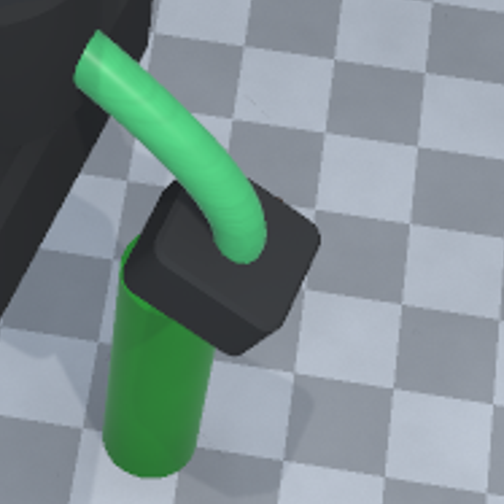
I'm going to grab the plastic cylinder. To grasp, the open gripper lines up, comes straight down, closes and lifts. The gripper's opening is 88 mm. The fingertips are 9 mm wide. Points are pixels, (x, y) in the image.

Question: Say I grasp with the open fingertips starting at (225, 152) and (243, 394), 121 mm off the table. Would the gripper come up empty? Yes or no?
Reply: Yes
